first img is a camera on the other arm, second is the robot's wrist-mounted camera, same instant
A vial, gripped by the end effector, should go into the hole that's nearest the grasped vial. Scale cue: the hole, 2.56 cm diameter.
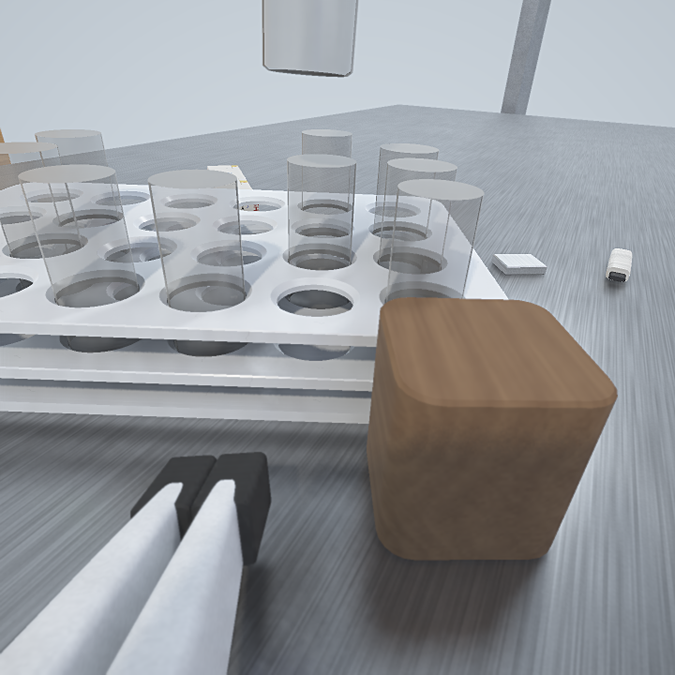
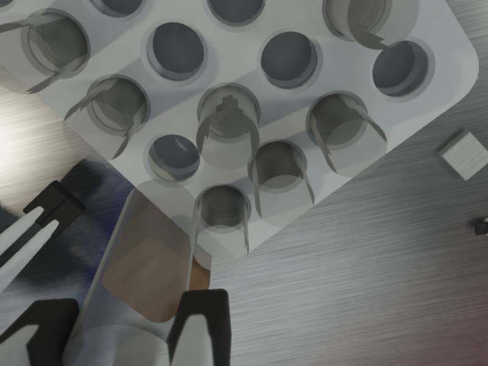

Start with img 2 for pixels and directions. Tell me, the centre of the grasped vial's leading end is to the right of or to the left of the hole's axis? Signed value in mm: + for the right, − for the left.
+1.4

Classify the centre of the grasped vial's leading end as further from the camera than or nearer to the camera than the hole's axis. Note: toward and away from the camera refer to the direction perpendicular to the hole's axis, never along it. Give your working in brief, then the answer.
Img 2: tip at (162, 209), hole at (173, 160)
Img 1: tip at (307, 73), hole at (315, 295)
Let g be the gap along the axis, d the offset away from img 2's camera, and s the offset to the right in img 2
s ≈ 1.4 mm
In img 2 it looks 17.3 mm out along the axis: 0.41 g + 0.91 d - 0.01 s = 17.3
In img 1 it looks 61.1 mm out along the axis: 0.9 g - 0.39 d + 0.2 s = 61.1
Solving: g = 63.4 mm, d = -9.6 mm
Answer: nearer

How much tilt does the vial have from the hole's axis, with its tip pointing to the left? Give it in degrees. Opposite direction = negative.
+1

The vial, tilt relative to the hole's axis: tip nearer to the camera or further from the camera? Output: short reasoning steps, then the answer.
Tip at (162, 209)
50 mm back along its center line: (134, 315)
If it were straight, that would be at (132, 308)
The difference has a component of 5.4 px further from the camera
At about 3.12 px/mm, that's 5.4 / 3.12 = 1.7 mm
Its back end leans asin(1.7 / 50) = 2° that way, so its tip points nearer to the camera
Answer: nearer
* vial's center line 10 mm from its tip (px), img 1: (309, 29)
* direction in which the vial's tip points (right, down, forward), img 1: [-0.07, 0.84, 0.53]
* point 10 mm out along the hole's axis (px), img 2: (170, 169)
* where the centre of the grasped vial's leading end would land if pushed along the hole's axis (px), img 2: (181, 144)
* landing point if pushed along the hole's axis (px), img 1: (306, 283)
